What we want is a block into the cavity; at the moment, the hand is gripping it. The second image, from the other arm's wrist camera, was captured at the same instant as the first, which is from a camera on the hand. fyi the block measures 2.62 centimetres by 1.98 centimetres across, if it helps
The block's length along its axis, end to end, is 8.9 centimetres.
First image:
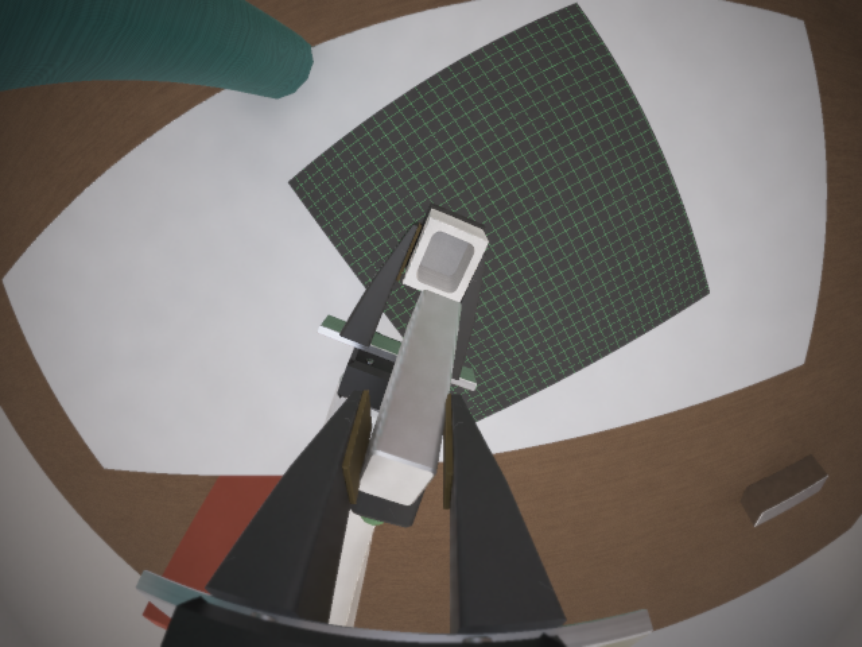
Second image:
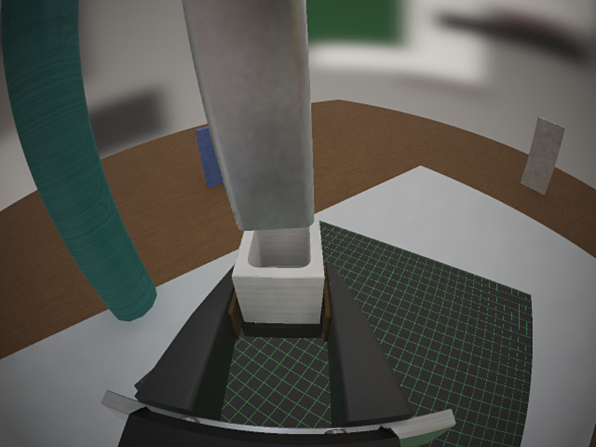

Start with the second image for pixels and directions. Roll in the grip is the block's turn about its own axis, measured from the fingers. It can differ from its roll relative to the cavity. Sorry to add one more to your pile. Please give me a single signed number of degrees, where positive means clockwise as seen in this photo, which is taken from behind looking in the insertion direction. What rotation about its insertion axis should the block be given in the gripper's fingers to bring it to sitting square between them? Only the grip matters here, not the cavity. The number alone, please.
-19.0
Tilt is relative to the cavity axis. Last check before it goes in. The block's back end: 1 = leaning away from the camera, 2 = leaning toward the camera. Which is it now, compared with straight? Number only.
2
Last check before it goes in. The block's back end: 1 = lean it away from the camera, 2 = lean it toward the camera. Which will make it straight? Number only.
1
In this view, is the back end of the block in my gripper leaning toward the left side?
Yes
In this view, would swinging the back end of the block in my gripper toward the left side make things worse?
Yes
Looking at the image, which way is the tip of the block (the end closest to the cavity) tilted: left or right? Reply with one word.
right
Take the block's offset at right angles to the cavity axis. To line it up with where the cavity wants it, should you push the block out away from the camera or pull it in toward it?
Push out
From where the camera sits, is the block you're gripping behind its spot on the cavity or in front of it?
In front
